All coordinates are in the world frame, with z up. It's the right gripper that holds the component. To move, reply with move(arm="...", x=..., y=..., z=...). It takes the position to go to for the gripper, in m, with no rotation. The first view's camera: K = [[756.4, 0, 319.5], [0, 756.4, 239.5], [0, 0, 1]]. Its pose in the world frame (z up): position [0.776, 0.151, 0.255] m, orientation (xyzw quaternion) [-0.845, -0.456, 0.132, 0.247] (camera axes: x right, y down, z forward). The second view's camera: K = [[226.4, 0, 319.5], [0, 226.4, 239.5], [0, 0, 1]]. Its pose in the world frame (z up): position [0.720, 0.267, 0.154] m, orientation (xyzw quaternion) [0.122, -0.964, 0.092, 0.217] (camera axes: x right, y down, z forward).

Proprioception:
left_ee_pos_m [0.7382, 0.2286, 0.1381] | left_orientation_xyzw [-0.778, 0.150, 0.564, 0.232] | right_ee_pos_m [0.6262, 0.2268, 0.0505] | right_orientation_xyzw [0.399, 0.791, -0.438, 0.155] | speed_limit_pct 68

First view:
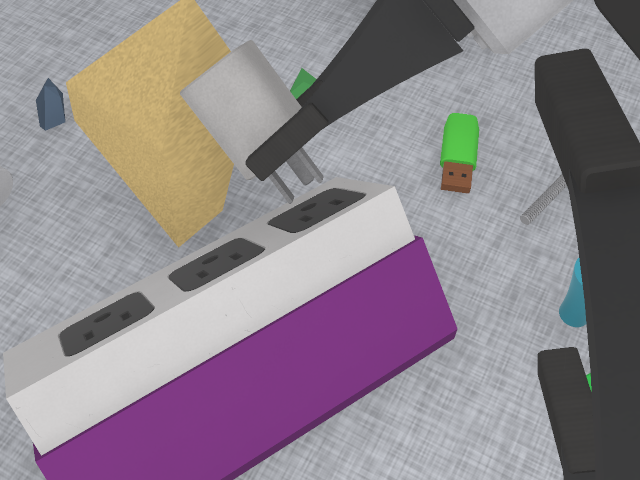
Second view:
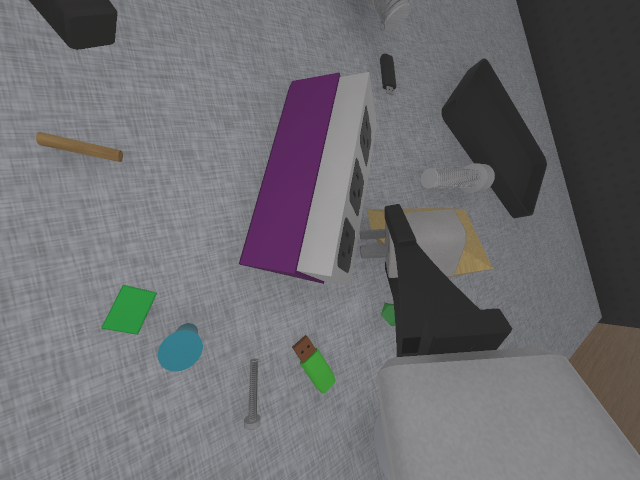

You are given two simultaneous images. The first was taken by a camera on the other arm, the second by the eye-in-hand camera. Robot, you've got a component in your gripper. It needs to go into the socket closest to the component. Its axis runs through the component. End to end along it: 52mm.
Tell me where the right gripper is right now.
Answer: [0.6262, 0.2268, 0.0505]
